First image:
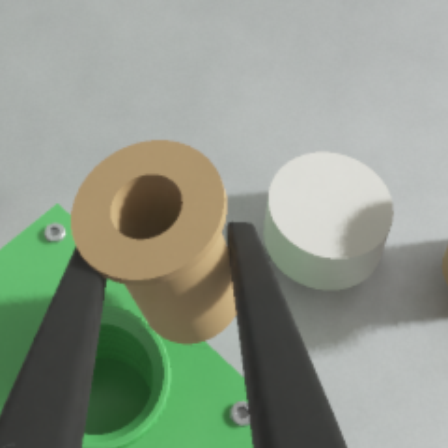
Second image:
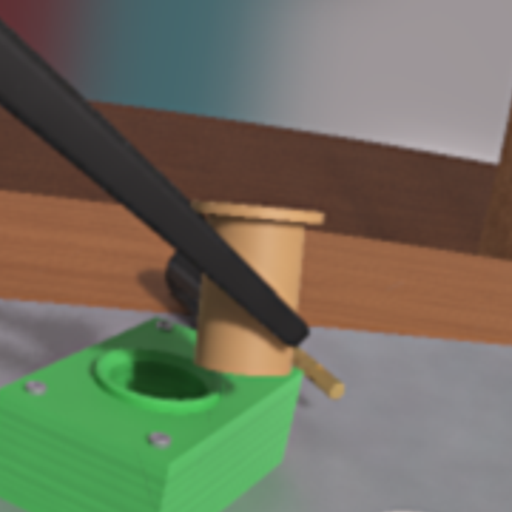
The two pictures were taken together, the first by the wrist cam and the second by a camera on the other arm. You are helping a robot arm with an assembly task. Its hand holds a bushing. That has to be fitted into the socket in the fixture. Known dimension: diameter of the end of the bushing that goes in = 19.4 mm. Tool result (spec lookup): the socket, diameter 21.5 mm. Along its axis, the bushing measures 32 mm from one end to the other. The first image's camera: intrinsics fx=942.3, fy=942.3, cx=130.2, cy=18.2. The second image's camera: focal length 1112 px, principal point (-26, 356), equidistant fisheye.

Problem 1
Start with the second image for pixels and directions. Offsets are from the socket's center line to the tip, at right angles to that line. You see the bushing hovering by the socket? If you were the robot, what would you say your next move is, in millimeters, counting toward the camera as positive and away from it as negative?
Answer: -13 mm

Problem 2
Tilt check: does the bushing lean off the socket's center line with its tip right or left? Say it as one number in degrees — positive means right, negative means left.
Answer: +5

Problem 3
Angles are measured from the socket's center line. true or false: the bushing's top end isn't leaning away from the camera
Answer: false
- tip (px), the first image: (191, 294)
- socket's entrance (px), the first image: (96, 372)
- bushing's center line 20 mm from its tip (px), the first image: (164, 241)
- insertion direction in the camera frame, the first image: [0.02, 0.69, 0.73]
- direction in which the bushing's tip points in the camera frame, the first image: [0.28, 0.66, 0.70]
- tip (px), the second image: (242, 366)
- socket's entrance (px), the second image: (159, 373)
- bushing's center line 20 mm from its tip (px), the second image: (252, 265)
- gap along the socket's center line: 10 mm
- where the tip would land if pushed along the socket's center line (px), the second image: (232, 413)
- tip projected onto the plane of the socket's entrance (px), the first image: (190, 319)

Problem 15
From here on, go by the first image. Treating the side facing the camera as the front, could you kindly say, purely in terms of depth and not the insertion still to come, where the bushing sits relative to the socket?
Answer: Behind it

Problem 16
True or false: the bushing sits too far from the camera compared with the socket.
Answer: True

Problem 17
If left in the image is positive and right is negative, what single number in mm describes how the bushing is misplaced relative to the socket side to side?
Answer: -18 mm
